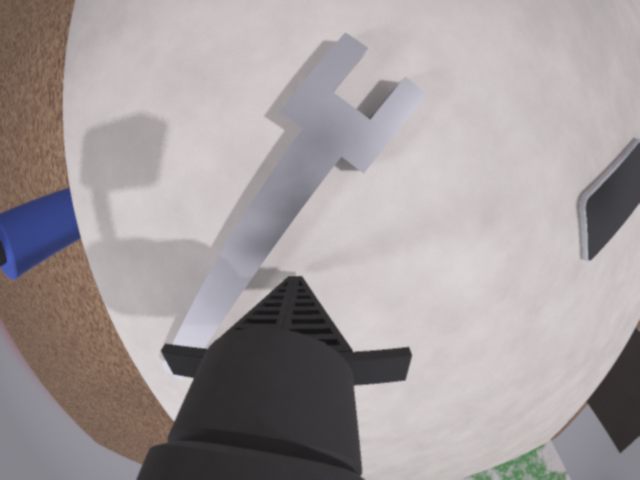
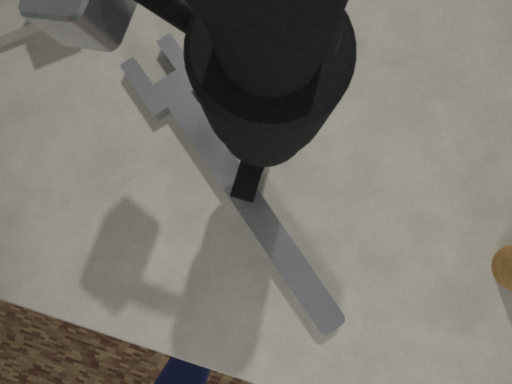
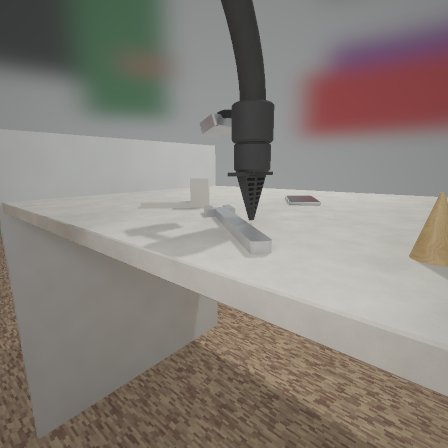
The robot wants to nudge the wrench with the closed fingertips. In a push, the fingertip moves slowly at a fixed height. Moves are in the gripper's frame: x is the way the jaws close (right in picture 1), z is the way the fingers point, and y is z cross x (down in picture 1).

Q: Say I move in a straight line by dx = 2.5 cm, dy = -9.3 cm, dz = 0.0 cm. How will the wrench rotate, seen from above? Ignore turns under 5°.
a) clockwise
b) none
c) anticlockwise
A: c
